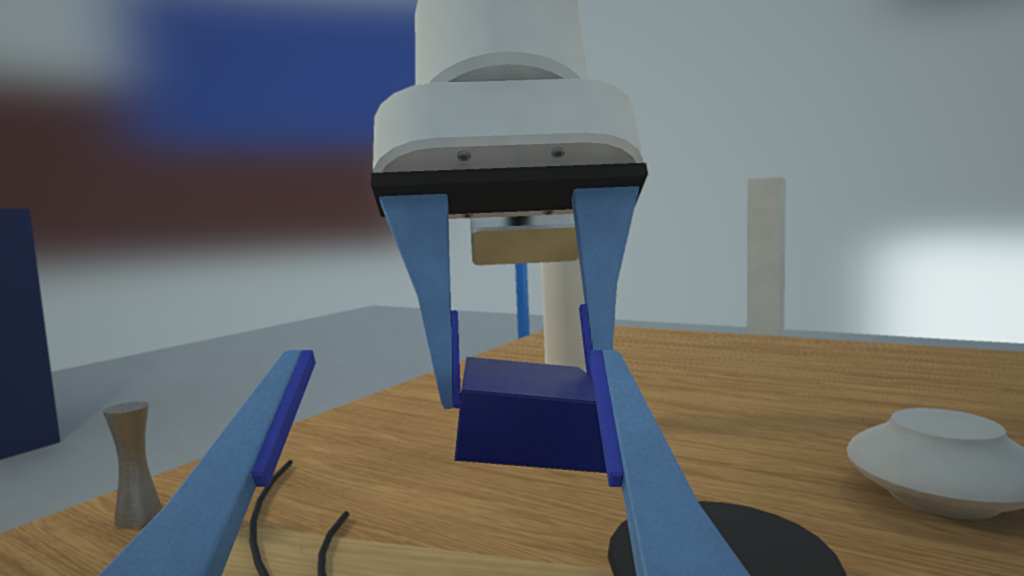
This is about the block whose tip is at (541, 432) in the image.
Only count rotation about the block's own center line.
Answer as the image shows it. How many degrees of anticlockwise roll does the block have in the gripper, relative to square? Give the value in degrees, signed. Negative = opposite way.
-8

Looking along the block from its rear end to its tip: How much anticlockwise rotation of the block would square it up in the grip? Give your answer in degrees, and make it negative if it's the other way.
-8

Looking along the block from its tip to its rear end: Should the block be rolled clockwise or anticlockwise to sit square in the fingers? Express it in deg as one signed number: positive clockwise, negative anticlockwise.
-8

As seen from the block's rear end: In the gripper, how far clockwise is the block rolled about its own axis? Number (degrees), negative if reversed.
-8
